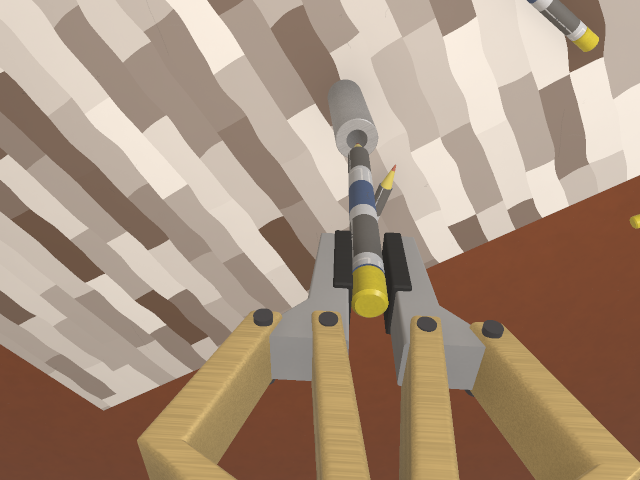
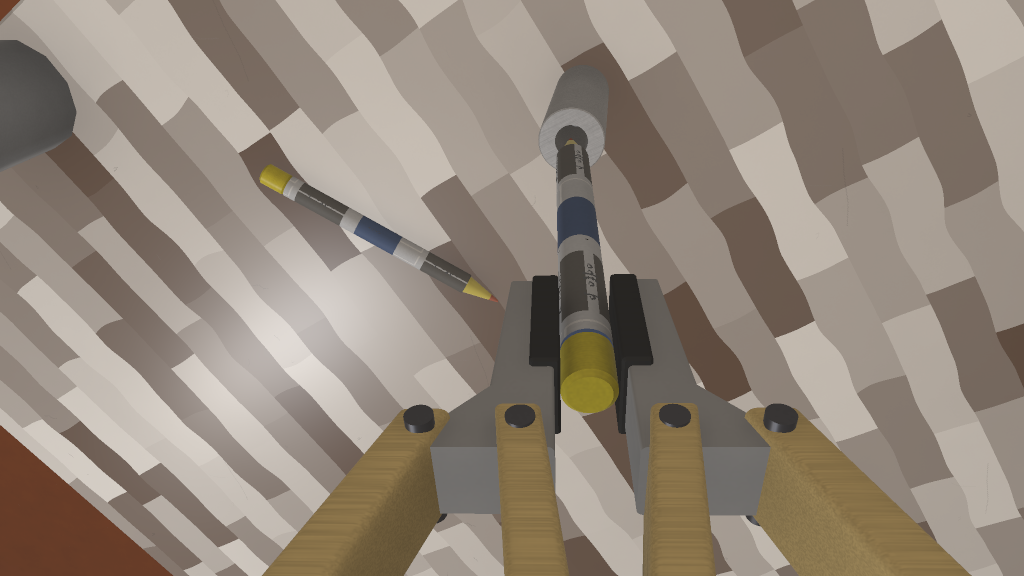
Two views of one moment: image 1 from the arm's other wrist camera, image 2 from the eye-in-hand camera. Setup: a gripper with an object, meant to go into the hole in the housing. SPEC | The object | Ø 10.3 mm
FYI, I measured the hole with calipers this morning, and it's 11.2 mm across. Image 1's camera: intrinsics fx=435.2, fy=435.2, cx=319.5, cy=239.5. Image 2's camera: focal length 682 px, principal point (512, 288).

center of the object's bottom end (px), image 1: (357, 143)
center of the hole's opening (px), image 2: (571, 141)
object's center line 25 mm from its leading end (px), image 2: (572, 168)
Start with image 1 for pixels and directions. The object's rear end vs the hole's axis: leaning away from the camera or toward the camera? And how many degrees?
toward, 5 degrees
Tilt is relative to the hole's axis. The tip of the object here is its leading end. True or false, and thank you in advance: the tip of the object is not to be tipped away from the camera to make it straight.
True
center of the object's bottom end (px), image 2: (570, 139)
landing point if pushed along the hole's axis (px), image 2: (571, 137)
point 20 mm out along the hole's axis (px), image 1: (361, 156)
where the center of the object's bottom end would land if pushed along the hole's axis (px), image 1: (357, 142)
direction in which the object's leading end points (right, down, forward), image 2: [0.05, -0.53, 0.85]
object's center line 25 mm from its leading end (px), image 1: (358, 161)
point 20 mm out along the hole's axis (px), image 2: (567, 160)
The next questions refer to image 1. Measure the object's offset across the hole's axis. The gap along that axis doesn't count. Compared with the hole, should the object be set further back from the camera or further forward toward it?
Further forward
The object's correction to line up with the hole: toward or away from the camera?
Toward
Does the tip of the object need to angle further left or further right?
Further left
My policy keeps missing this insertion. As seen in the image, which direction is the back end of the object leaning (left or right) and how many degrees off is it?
Left, 4 degrees
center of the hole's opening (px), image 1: (357, 139)
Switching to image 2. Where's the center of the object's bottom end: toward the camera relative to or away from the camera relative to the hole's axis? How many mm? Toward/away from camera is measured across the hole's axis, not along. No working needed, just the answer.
toward, 1 mm
